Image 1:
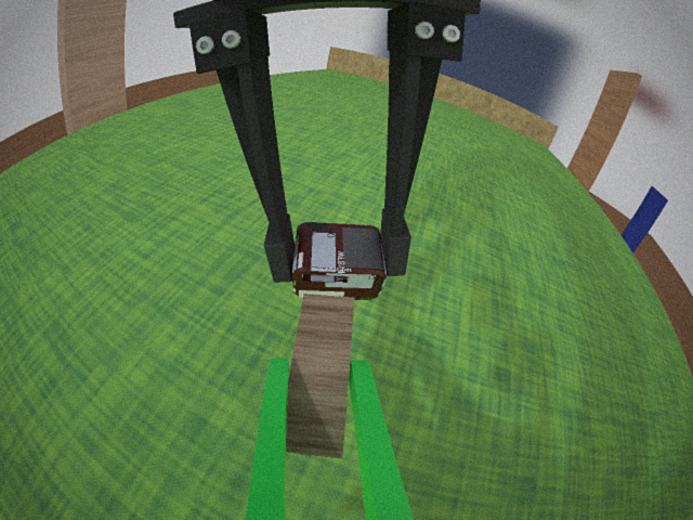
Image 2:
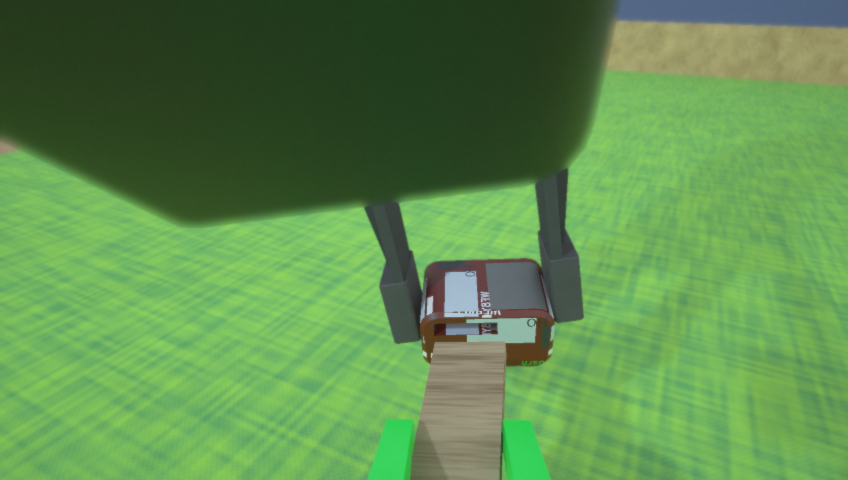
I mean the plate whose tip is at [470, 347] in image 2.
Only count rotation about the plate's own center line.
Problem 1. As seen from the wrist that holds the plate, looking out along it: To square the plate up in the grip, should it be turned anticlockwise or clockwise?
Clockwise
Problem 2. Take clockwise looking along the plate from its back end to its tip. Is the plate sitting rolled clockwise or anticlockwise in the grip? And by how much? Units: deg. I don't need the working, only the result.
Anticlockwise, 7 deg
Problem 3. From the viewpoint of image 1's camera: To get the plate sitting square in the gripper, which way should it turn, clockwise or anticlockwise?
Clockwise
